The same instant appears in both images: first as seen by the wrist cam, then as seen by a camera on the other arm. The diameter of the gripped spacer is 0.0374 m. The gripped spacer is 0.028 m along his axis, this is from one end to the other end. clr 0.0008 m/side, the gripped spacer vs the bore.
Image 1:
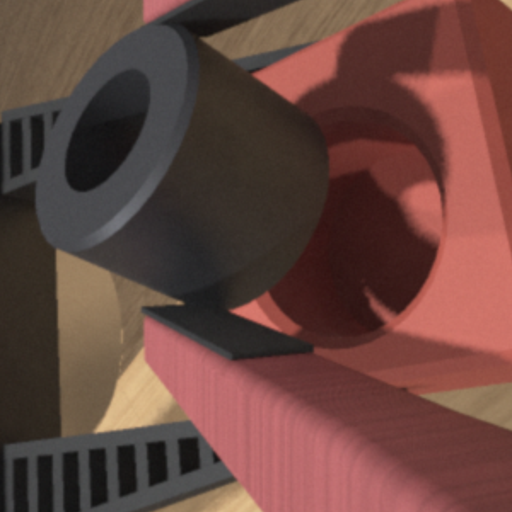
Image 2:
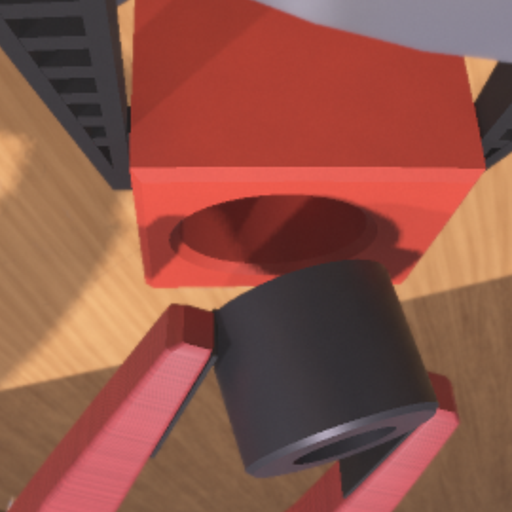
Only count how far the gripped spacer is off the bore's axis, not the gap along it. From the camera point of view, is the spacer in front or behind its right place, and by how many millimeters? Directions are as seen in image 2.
In front, 6.3 mm

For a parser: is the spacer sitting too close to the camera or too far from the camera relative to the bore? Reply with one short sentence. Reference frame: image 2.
It is too close to the camera.

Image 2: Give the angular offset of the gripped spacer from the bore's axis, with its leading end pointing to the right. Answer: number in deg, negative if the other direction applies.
-15

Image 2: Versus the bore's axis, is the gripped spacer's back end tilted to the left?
no

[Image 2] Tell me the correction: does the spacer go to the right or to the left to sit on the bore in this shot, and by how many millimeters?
To the left, 3.6 millimeters
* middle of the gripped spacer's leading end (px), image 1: (240, 204)
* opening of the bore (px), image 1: (333, 224)
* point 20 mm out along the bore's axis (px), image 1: (260, 206)
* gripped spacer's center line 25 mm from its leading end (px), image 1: (124, 139)
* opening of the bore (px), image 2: (273, 239)
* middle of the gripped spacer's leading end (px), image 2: (296, 305)
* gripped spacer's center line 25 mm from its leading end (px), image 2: (338, 428)
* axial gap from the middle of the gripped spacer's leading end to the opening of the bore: 1.65 cm
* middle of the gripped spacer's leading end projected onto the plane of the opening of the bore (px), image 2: (290, 226)
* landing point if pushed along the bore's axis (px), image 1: (300, 219)
